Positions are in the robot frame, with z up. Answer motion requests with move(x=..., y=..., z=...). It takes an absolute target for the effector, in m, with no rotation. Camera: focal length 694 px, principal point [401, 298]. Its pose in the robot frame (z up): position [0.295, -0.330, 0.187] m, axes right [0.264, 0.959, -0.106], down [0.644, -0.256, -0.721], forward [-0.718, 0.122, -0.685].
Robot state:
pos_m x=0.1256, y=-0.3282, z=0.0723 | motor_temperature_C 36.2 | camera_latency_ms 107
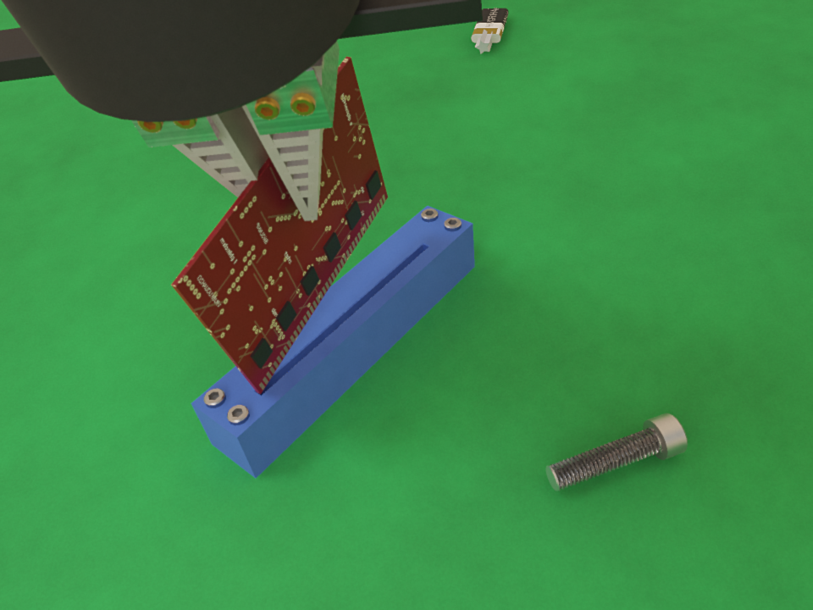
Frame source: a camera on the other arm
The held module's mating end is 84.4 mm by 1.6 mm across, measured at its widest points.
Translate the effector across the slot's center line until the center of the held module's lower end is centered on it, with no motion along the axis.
move(x=0.1290, y=-0.3228, z=0.0723)
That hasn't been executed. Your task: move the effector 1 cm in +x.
move(x=0.1356, y=-0.3282, z=0.0723)
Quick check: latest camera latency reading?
107 ms
